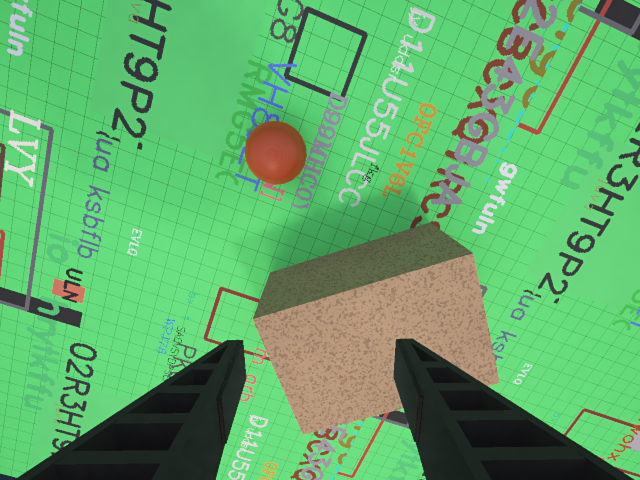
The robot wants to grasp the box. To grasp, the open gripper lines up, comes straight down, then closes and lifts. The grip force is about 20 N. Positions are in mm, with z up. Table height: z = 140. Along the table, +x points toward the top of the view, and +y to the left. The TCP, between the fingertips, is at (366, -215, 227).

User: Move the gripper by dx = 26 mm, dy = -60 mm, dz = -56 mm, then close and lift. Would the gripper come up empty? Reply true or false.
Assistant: true

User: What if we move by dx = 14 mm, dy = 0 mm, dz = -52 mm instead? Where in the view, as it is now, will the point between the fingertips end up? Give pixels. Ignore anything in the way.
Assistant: (319, 259)

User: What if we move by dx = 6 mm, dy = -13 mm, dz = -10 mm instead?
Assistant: (358, 324)

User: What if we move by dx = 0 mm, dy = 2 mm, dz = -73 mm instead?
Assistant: (315, 271)

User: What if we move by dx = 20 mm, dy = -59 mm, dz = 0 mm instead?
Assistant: (518, 300)
